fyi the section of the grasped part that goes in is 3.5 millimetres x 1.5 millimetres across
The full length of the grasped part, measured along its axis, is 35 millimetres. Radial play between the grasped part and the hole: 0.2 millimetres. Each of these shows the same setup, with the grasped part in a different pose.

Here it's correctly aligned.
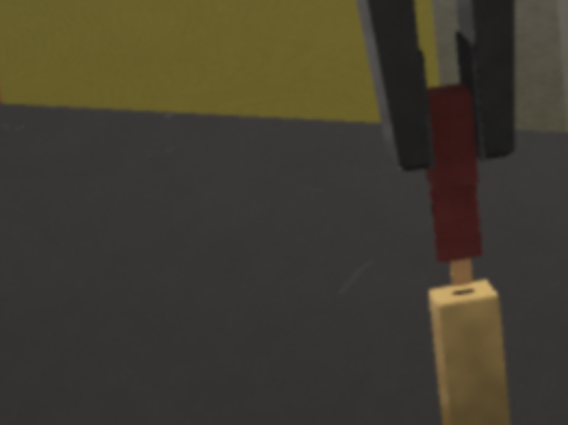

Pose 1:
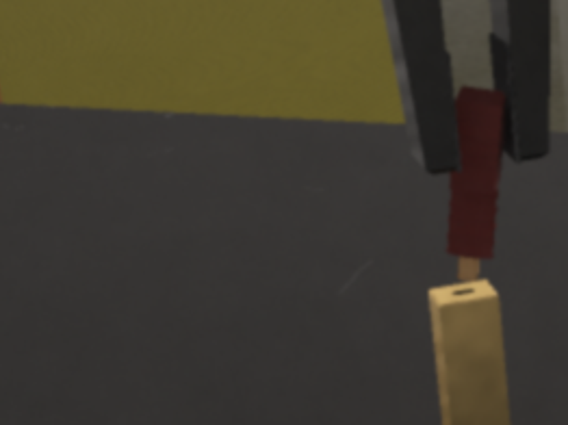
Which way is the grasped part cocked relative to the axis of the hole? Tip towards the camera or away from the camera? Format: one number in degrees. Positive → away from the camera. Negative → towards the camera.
+10

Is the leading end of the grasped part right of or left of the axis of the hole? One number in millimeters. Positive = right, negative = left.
+1.0

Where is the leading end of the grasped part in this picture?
[467, 278]

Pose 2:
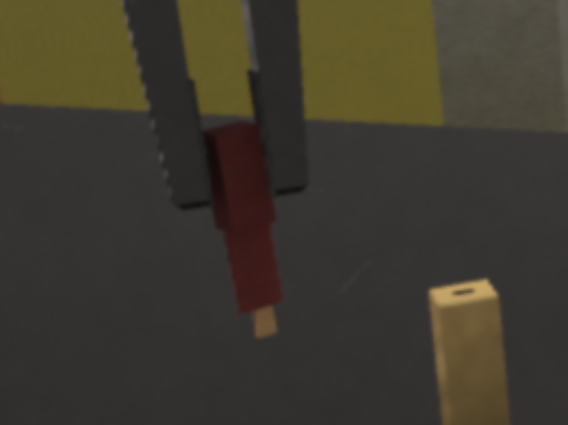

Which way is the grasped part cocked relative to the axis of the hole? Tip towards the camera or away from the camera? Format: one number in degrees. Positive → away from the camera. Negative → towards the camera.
-4

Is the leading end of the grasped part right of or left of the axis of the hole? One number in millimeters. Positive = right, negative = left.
-32.9

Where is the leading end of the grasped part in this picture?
[266, 334]

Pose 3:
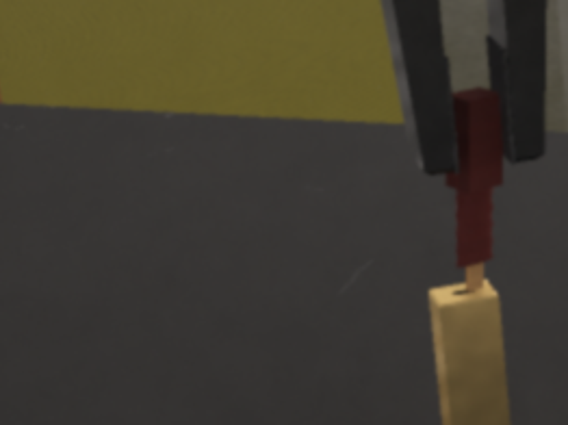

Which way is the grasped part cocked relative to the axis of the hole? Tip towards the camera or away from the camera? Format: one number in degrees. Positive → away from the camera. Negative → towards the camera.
-1

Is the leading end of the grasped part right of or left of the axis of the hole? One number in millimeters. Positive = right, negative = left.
+2.0

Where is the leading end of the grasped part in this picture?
[474, 288]

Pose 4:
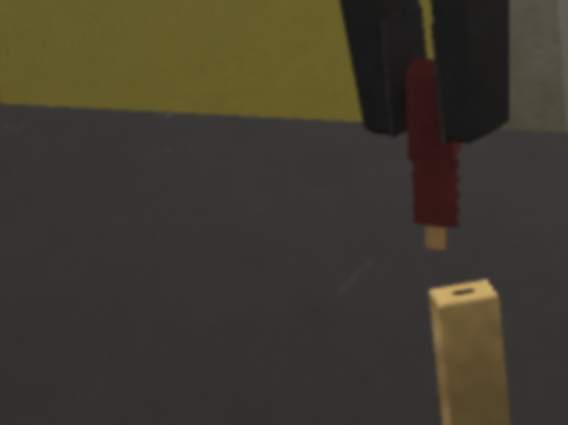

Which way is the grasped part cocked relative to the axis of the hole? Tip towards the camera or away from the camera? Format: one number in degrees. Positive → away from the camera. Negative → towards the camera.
+13

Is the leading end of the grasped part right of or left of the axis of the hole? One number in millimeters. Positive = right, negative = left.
-3.8

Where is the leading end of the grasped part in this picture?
[436, 246]

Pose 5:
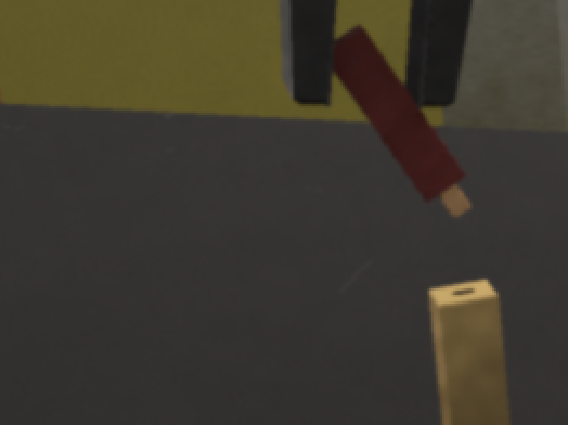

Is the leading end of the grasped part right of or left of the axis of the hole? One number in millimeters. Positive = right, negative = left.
+1.2

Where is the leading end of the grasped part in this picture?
[462, 211]

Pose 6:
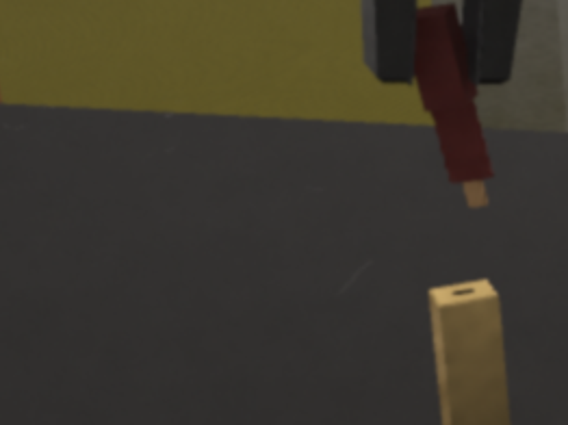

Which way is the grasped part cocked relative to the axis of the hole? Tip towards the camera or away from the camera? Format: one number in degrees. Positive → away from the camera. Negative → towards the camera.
+2

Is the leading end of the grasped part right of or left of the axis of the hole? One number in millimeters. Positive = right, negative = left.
+4.0

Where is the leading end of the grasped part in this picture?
[478, 205]

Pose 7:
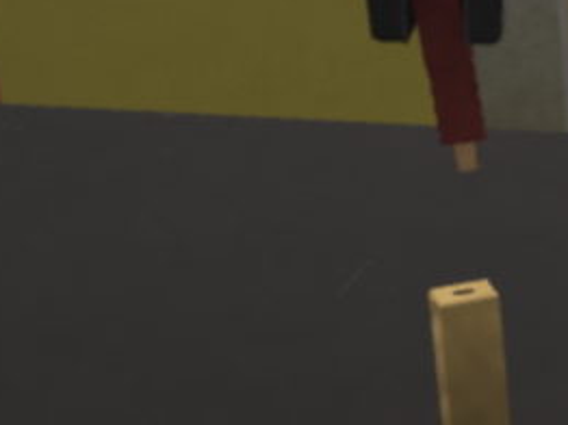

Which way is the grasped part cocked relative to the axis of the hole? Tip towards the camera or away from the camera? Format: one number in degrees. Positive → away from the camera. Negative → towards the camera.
-3

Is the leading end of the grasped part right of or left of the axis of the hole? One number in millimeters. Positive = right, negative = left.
+2.9

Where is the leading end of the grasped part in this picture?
[468, 169]
